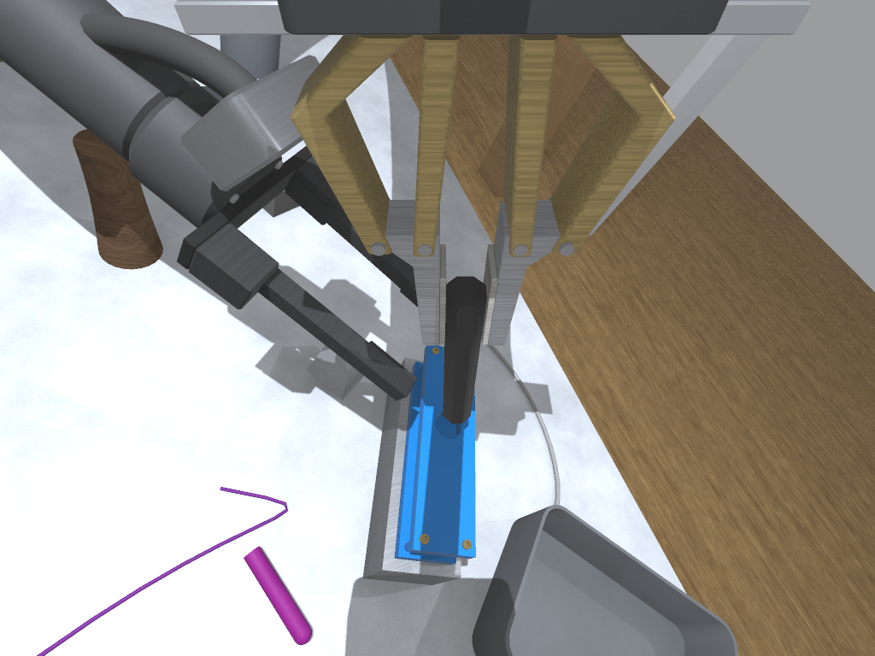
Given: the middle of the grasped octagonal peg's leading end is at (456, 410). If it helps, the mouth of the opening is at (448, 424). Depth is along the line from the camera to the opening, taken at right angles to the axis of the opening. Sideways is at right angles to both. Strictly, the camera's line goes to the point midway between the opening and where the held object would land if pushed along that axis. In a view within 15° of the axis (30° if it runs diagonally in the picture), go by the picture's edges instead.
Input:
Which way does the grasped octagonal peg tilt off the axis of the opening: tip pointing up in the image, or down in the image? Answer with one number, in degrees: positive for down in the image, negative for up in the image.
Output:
17
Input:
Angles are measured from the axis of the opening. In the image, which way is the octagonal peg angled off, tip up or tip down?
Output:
Tip down
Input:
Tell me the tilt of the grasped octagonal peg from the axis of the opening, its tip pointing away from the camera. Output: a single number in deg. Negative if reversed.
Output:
13
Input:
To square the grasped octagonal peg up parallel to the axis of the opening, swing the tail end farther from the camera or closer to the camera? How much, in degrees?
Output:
13° farther
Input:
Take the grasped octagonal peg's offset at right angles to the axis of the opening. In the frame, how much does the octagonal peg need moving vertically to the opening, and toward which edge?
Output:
2 mm, toward the bottom edge
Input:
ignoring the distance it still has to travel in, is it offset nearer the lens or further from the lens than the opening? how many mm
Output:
nearer the lens, 1 mm
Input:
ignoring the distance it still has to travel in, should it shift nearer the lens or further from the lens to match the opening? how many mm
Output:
further from the lens, 1 mm
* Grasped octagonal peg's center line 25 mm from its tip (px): (458, 389)
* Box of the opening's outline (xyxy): [435, 411, 460, 437]
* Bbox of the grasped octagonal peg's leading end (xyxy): [442, 398, 470, 423]
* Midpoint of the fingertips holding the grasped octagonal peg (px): (462, 327)
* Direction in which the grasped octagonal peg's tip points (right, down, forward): [0.00, 0.61, 0.79]
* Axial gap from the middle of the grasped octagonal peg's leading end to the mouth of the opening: 1.9 cm
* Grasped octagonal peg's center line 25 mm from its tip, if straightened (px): (474, 392)
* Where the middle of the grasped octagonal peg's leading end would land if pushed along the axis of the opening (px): (444, 422)
